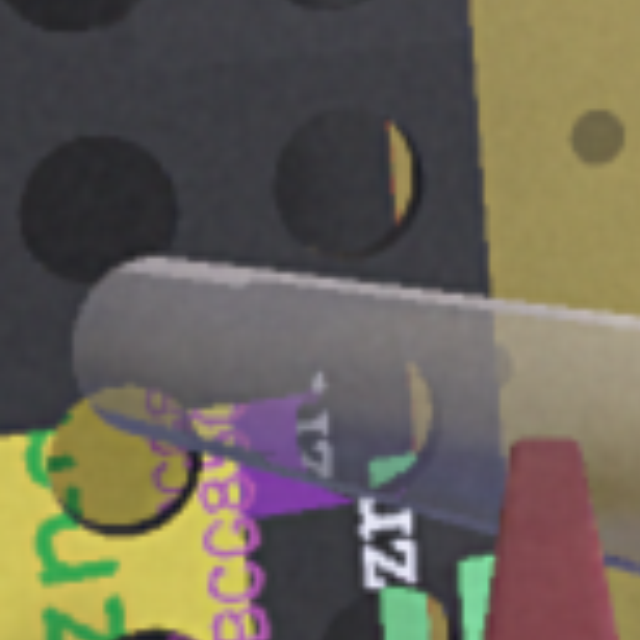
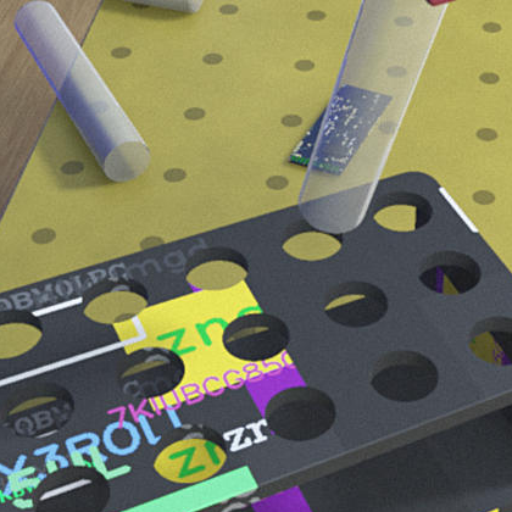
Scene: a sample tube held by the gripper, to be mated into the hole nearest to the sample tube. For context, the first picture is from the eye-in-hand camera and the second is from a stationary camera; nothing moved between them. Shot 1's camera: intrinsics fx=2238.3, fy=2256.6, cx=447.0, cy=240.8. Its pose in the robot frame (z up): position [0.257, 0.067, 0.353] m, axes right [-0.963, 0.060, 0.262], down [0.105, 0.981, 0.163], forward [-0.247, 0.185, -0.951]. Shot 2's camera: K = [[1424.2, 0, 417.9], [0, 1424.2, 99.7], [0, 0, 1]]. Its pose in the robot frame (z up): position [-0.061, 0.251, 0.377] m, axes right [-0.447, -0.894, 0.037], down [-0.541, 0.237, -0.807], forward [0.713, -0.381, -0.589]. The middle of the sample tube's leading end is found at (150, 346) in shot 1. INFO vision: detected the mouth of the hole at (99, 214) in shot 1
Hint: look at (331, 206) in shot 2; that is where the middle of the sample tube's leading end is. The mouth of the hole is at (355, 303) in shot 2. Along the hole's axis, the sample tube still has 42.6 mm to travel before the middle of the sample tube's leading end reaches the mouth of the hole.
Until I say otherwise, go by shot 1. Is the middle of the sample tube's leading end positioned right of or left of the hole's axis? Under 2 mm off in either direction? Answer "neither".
neither
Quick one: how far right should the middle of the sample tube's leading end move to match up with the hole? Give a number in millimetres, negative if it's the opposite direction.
-1
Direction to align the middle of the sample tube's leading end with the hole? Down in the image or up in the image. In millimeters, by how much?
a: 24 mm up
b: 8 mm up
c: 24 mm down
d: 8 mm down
b
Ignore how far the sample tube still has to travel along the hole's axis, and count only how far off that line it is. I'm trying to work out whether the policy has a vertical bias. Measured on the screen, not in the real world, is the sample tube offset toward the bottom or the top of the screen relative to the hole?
Bottom
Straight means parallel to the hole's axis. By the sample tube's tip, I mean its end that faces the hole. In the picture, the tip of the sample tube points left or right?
left
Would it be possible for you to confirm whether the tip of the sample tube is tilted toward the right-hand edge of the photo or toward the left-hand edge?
It is tilted toward the left-hand edge.
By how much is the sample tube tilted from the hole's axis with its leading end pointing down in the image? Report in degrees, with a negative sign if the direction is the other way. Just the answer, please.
5.3
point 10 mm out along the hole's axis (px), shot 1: (108, 226)
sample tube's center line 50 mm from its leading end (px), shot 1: (386, 393)
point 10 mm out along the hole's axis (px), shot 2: (355, 280)
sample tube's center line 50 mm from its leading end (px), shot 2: (368, 102)
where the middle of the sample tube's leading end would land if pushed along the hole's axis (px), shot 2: (331, 311)
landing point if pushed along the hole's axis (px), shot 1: (105, 277)
